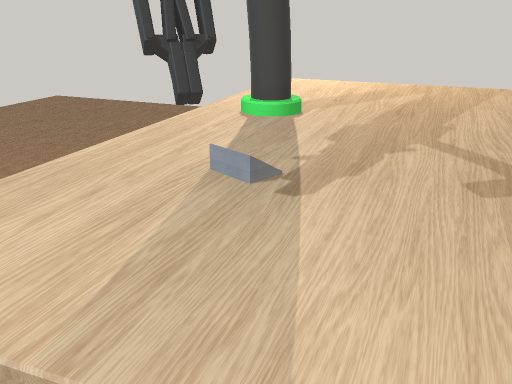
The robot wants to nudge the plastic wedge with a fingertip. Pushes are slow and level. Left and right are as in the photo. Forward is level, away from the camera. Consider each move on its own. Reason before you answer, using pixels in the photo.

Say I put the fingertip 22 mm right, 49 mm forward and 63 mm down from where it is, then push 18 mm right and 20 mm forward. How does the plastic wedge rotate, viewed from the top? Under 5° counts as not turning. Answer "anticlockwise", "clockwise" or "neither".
Center of mass: (241, 163)
Path: (226, 164) to (248, 157)
Looking along the push, its line passes 14 mm right of the center of mass.
Pushing on the right turns it counterclockwise.
Answer: anticlockwise

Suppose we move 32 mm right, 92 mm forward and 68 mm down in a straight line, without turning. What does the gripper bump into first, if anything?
Path of the gripper's tip: (189, 98) to (240, 156)
Height above the table: 81 mm to 13 mm
After 90 mm, a finger hits the plastic wedge at (227, 149).
Answer: The plastic wedge
